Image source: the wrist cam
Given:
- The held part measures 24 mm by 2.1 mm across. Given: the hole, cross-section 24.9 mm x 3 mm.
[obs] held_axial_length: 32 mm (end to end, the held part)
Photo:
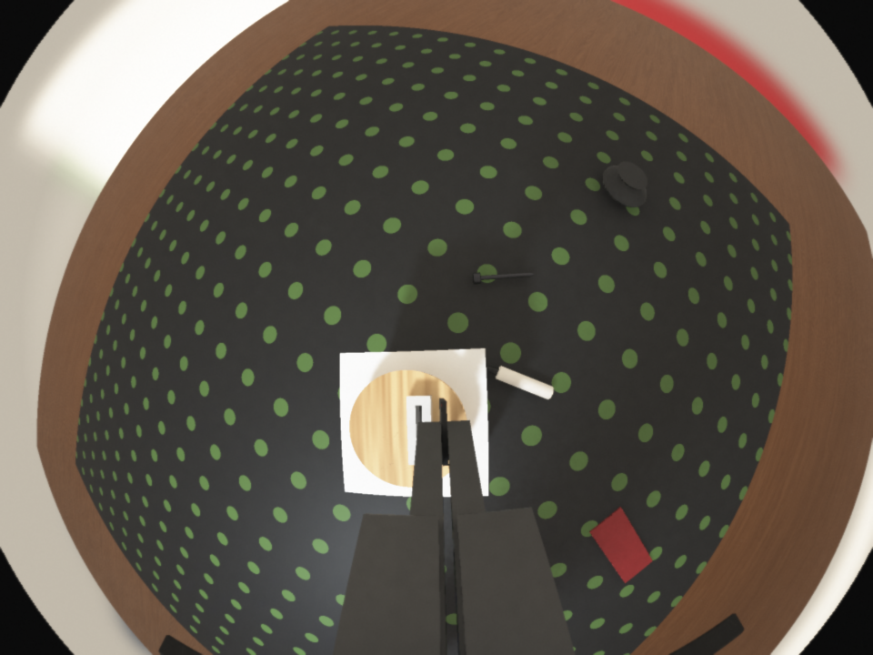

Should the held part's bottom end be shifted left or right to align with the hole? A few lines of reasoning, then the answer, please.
Leading end at [442, 423], hole at [419, 431]
Gap along the axis ≈ 0.4 mm
Pushed straight in, it lands at [442, 423]
Its miss has a component of 22.9 px right
Scale that way ≈ 2.14 px/mm
Offset = 22.9 / 2.14 = 10.7 mm
Answer: left

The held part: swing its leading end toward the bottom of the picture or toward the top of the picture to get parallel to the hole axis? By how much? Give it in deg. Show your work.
Leading end at [442, 423]
30 mm back along its center line: [444, 433]
If it were straight, that would be at [436, 434]
The difference has a component of 1.2 px toward the top of the picture
At about 2.66 px/mm, that's 1.2 / 2.66 = 0.5 mm
Its back end leans asin(0.5 / 30) = 1° that way, so its leading end points toward the bottom of the picture
Answer: up, 1°

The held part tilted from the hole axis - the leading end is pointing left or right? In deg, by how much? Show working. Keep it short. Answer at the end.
Leading end at [442, 423]
30 mm back along its center line: [444, 433]
If it were straight, that would be at [436, 434]
The difference has a component of 8.2 px right
At about 2.74 px/mm, that's 8.2 / 2.74 = 3.0 mm
Its back end leans asin(3.0 / 30) = 6° that way, so its leading end points left
Answer: left, 6°

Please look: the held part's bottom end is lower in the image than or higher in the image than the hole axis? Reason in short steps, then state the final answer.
Leading end at [442, 423], hole at [419, 431]
Gap along the axis ≈ 0.4 mm
Pushed straight in, it lands at [442, 423]
Its miss has a component of 8.1 px toward the top of the picture
Scale that way ≈ 2.1 px/mm
Offset = 8.1 / 2.1 = 3.9 mm
Answer: higher
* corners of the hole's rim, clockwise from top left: [415, 405], [421, 405], [423, 456], [416, 456]
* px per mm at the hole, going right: 2.1
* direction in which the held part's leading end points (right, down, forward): [-0.01, 0.20, 0.98]
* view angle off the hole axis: 12°
